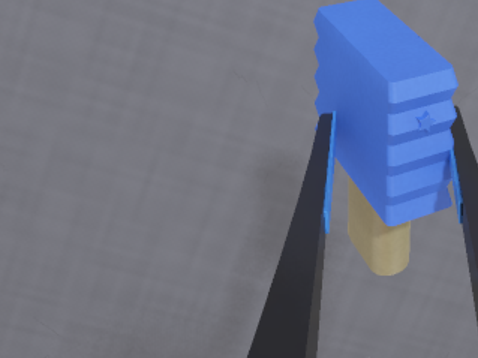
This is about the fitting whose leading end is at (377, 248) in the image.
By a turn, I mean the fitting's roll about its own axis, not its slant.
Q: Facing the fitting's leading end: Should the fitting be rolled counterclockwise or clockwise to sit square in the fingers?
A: counterclockwise

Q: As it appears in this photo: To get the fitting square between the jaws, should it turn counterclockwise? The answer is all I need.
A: no
